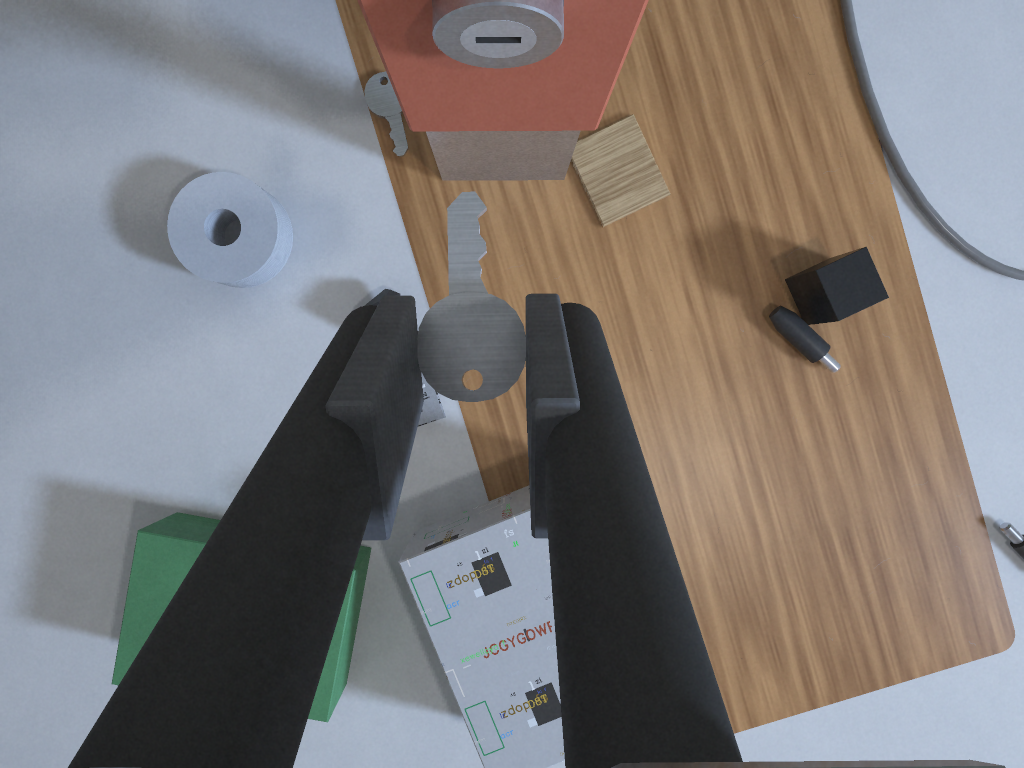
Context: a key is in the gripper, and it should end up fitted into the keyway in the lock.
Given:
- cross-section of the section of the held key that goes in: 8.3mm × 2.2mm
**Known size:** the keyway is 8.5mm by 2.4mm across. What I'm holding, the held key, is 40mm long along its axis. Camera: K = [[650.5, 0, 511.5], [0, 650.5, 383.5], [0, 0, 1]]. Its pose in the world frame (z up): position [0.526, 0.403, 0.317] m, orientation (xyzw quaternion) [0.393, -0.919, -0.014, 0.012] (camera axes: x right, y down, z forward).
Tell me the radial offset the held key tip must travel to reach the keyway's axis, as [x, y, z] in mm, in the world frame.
[-4.0, -4.3, 2.2]
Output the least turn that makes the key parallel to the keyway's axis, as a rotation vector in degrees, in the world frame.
[-1, -1, -1]
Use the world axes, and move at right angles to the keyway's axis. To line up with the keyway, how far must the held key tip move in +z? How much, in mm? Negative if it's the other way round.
+2
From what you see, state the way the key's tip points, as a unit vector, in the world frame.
[0.74, -0.68, -0.03]
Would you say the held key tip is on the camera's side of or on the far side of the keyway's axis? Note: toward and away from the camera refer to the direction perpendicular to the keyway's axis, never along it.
Far side
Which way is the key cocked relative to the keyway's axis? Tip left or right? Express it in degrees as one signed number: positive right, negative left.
-1
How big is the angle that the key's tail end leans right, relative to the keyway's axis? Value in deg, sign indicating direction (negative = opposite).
+1
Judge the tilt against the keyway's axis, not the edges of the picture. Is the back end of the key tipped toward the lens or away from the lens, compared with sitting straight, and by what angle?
Toward the lens, 2°
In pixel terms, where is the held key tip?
(469, 193)
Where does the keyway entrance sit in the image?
(498, 39)
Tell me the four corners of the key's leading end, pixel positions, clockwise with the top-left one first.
(462, 191), (475, 191), (475, 194), (463, 195)
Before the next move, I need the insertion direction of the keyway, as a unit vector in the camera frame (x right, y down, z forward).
[-0.01, -1.00, -0.03]
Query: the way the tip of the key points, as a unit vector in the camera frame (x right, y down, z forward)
[-0.02, -1.00, -0.01]
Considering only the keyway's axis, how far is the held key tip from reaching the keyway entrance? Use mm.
28 mm
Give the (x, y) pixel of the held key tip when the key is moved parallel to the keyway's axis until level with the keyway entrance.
(467, 45)
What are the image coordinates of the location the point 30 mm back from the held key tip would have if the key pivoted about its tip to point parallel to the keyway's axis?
(470, 350)
